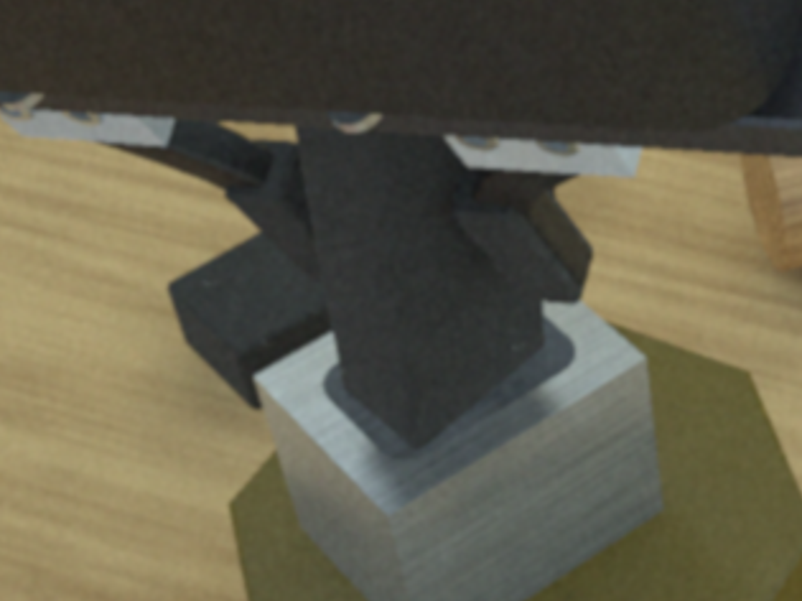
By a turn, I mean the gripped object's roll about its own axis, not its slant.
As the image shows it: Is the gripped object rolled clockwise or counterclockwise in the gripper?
clockwise
